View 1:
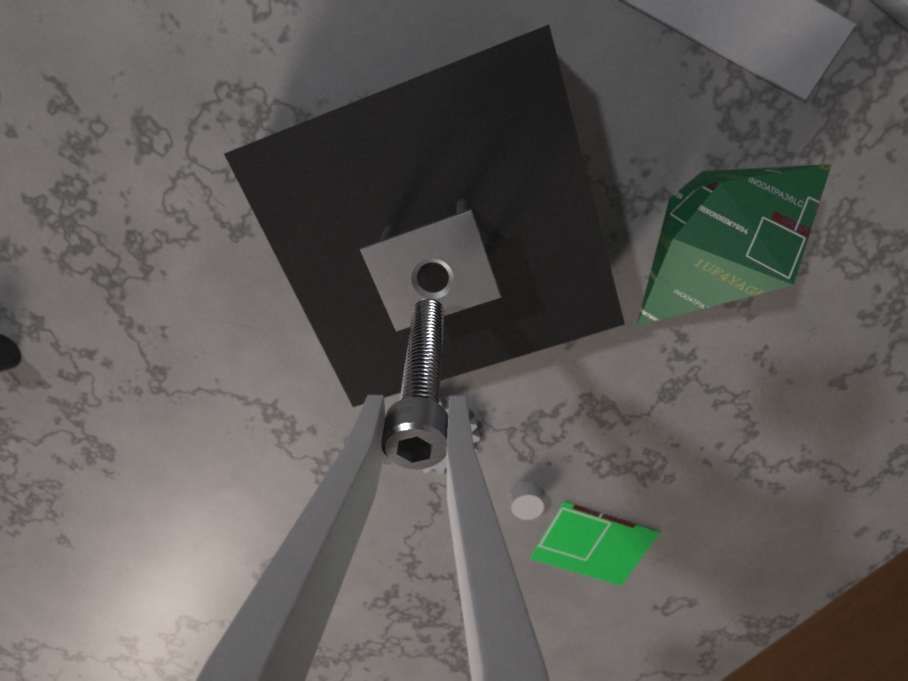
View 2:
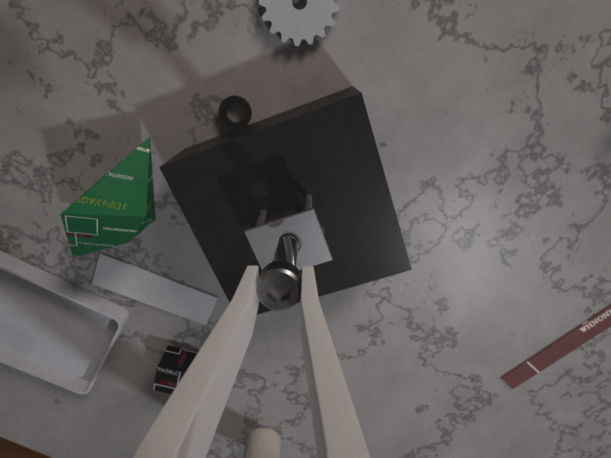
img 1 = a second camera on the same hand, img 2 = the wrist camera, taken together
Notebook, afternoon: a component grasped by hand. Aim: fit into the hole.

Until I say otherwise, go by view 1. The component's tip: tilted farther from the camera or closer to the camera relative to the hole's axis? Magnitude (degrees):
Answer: 11° closer
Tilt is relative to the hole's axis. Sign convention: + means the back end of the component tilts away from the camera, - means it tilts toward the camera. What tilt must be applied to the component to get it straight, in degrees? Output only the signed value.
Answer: -11
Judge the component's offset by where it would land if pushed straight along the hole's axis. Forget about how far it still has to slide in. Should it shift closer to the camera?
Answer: Yes
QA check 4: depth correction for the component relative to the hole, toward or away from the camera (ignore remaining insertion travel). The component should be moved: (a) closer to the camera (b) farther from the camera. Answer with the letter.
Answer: a
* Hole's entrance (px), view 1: (432, 279)
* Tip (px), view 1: (428, 310)
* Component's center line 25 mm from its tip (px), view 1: (424, 351)
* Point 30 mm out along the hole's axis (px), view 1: (428, 308)
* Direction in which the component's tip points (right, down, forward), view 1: [0.02, -0.60, 0.80]
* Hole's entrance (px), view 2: (288, 243)
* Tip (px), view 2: (288, 245)
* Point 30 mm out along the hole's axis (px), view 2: (285, 267)
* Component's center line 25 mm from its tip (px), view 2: (285, 258)
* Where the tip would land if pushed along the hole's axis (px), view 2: (289, 233)
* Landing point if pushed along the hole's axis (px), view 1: (431, 294)
